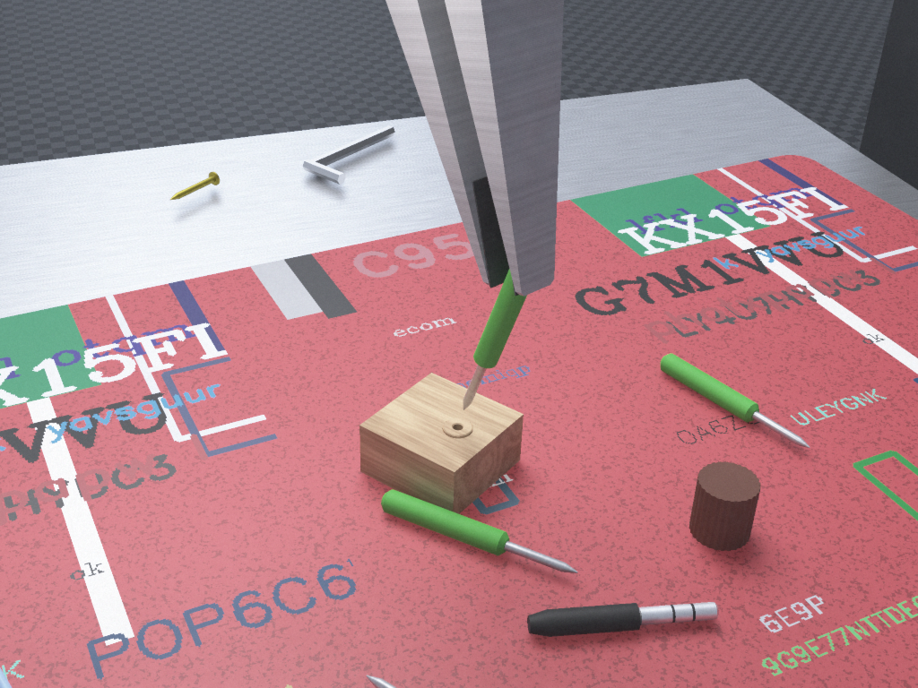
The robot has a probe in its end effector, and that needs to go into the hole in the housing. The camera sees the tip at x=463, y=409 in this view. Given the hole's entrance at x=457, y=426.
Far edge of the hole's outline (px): x=458, y=423
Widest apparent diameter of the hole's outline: 10 px
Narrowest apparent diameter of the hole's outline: 6 px
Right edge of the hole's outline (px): x=463, y=426
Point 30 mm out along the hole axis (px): x=459, y=366
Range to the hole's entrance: 48.7 cm
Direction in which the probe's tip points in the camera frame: [-0.26, 0.66, 0.70]
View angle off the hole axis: 53 degrees
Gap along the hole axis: 0.74 cm
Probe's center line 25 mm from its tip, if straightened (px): x=465, y=359
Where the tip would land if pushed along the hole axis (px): x=463, y=424
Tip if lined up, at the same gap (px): x=458, y=412
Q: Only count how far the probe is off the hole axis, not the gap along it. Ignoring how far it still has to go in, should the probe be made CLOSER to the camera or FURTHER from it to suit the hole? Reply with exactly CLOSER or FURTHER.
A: CLOSER
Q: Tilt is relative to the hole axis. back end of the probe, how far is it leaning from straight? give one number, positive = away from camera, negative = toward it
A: -13°
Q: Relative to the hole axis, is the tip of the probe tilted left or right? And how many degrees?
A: 14 degrees left
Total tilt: 19 degrees
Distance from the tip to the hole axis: 0.28 cm
